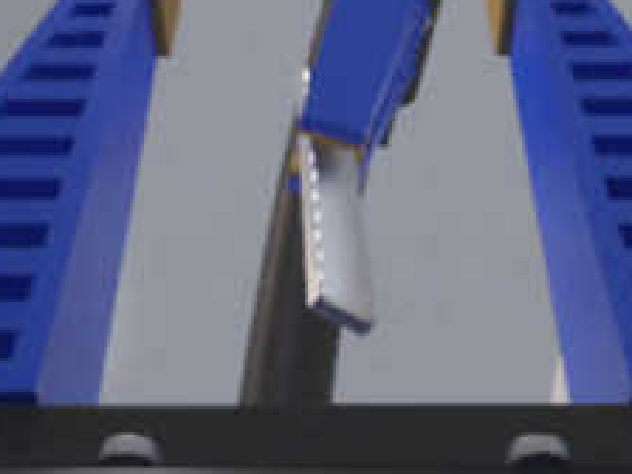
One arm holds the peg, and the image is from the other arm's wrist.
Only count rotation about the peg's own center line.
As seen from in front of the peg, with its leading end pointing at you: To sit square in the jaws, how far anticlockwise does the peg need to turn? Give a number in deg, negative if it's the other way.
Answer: +27

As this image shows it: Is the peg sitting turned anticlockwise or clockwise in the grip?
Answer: Clockwise

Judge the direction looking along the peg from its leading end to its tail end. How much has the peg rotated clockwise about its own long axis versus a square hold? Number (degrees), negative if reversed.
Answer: +27

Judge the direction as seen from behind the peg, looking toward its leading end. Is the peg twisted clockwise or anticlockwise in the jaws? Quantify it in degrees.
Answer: Anticlockwise, 27°
